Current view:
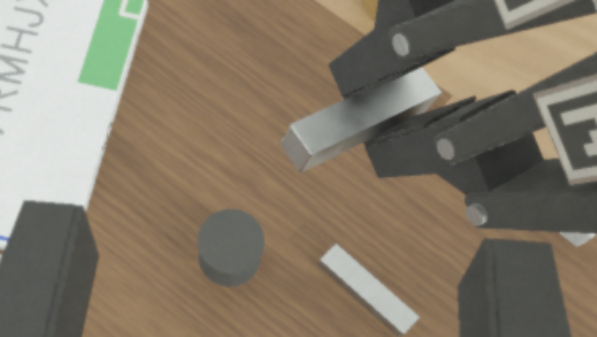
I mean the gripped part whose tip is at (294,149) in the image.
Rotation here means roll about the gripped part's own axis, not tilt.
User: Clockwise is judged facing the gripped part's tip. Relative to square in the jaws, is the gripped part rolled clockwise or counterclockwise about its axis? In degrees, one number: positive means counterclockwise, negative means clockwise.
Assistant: +22
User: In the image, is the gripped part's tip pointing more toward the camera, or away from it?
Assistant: Toward
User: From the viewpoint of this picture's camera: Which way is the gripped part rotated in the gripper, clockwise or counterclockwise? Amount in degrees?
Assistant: Counterclockwise, 22°
